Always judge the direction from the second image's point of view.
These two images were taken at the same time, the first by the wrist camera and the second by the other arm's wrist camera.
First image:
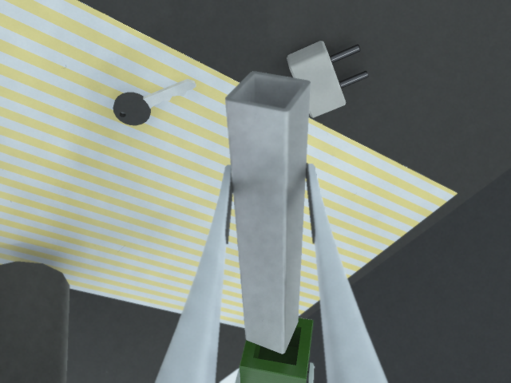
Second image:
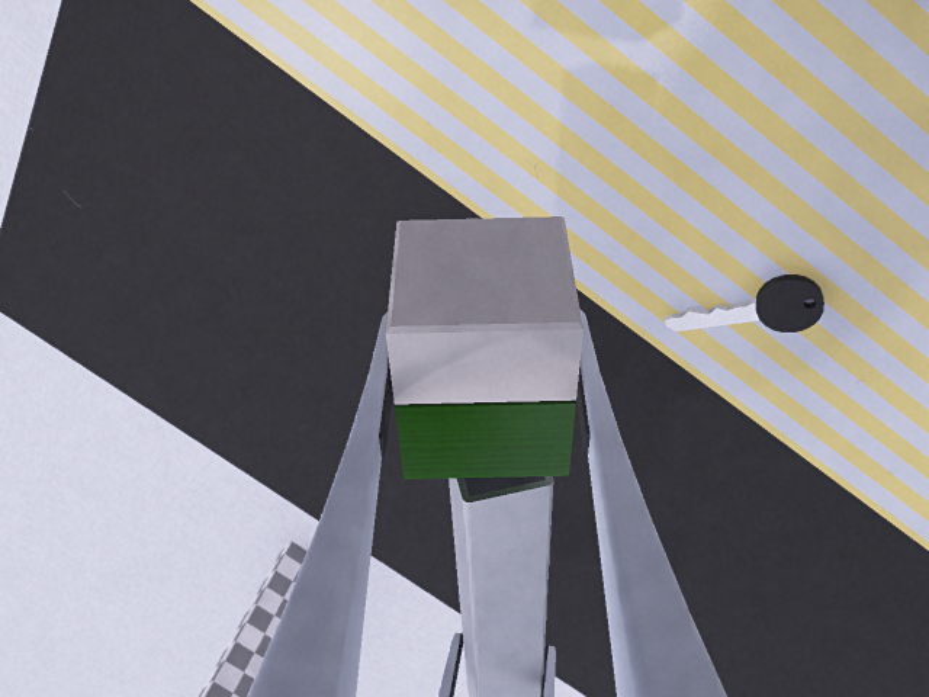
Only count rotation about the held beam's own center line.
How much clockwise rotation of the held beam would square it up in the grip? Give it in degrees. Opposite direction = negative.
23
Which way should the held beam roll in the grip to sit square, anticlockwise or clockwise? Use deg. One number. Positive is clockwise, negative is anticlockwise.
23
